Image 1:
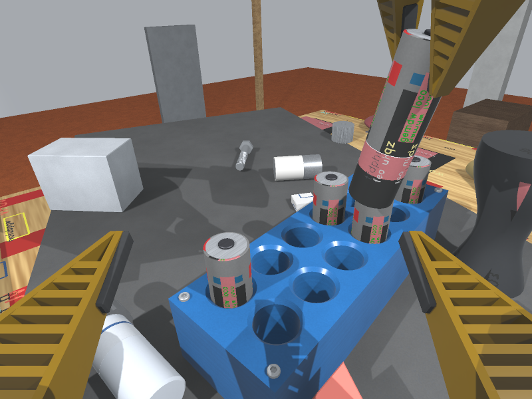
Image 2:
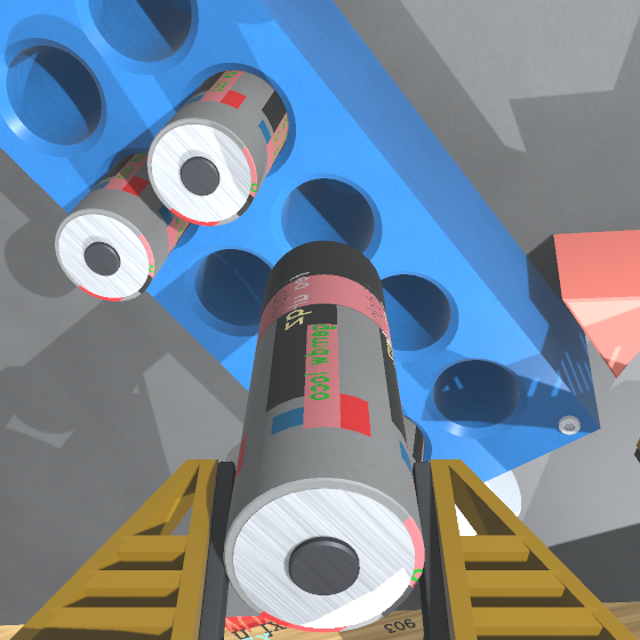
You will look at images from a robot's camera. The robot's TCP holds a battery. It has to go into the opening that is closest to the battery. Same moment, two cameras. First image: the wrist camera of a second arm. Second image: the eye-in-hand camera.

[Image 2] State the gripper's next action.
Swing the battery's rear end 7° left and 10° to the far side, pivoting on its tip. Shift the battery 0.41 cm left and 0.82 cm to the far side. Then push it straight in.
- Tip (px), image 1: (370, 195)
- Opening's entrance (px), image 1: (344, 254)
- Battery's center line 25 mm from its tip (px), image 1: (388, 149)
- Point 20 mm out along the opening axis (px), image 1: (348, 224)
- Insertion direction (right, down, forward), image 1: [0.03, 0.87, 0.50]
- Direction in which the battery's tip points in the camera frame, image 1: [-0.12, 0.78, 0.61]
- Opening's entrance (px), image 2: (325, 227)
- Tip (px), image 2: (324, 295)
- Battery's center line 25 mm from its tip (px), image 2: (324, 360)
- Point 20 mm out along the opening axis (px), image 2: (310, 270)
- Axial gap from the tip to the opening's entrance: 4.06 cm
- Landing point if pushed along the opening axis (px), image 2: (354, 201)
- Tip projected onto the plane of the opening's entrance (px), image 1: (360, 260)

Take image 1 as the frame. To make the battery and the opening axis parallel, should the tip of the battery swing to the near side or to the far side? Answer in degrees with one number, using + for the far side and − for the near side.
-5

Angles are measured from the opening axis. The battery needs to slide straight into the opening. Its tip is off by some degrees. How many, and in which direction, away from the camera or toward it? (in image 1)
5 degrees, away from the camera.
